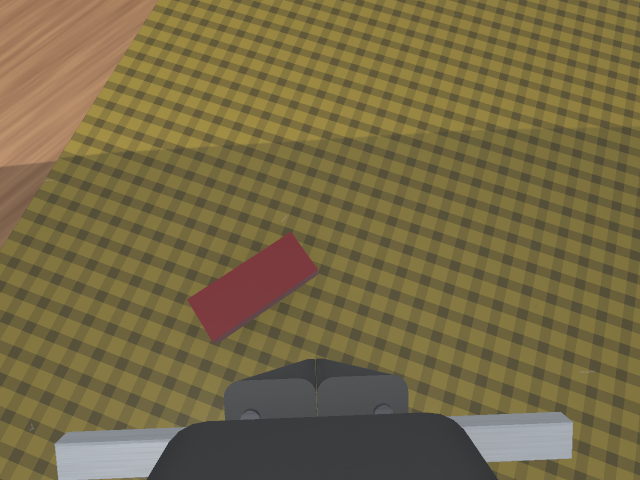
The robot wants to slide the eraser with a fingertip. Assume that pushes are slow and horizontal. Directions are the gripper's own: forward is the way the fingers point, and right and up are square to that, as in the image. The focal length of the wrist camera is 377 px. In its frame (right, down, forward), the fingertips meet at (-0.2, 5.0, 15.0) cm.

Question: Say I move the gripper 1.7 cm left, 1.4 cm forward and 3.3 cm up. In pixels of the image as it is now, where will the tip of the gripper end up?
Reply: (273, 276)

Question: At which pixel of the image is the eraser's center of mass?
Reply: (255, 286)

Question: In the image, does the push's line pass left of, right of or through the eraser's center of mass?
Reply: Right of it

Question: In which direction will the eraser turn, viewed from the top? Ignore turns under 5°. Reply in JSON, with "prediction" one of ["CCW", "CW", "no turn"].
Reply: {"prediction": "CCW"}

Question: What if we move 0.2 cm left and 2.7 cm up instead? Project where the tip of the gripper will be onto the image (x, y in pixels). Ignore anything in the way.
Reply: (307, 299)
